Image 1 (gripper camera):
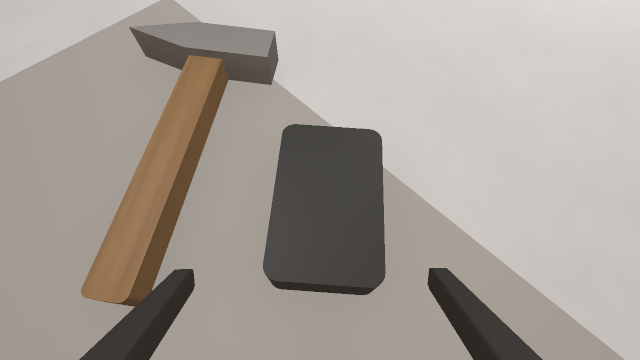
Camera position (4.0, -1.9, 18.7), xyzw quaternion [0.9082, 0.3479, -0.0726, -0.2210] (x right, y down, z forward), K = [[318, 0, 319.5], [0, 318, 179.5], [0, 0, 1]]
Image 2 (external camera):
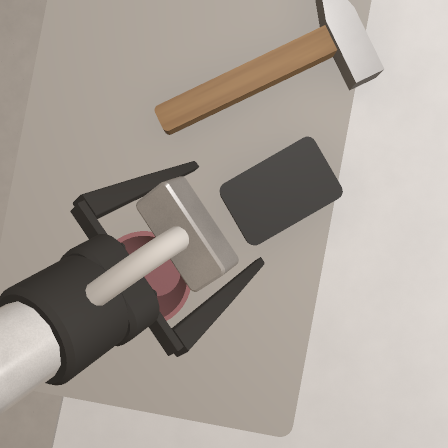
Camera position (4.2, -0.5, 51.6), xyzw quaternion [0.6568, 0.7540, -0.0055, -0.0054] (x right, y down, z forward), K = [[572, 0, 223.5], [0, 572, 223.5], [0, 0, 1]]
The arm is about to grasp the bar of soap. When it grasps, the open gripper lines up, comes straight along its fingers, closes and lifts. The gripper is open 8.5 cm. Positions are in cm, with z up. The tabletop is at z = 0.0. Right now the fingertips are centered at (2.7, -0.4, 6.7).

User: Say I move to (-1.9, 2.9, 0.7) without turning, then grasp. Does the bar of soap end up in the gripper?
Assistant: No

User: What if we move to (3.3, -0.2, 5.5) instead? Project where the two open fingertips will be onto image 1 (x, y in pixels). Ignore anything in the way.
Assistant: (219, 292) and (434, 291)

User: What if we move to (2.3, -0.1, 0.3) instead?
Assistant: (233, 290) and (388, 289)

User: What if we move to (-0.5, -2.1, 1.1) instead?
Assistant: (166, 280) and (326, 279)

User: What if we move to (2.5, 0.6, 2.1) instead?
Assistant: (239, 276) and (407, 276)
